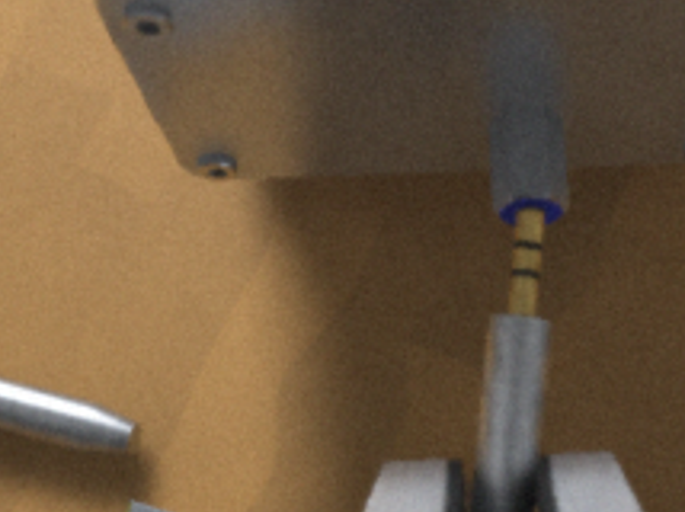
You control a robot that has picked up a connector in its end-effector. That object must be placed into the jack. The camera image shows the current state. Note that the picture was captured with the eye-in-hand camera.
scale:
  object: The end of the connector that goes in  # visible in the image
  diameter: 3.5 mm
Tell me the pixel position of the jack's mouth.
(531, 212)
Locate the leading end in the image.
(531, 210)
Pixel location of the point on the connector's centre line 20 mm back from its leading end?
(516, 367)
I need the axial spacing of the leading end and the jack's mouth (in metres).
0.0017
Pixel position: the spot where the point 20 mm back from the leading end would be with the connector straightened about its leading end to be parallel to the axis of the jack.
(540, 360)
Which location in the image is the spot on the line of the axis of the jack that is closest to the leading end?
(531, 224)
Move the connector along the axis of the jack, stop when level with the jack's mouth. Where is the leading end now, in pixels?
(530, 198)
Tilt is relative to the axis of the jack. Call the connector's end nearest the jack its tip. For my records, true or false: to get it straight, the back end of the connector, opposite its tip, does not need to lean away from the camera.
True
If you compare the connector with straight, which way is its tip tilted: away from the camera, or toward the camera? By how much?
Toward the camera, 12.3 degrees
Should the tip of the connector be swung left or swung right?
It should be swung left.
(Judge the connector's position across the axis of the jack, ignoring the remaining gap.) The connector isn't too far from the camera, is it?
No, it isn't.
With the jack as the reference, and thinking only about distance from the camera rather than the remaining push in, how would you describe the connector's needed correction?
Further from the camera
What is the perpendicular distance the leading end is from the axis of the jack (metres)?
0.0041
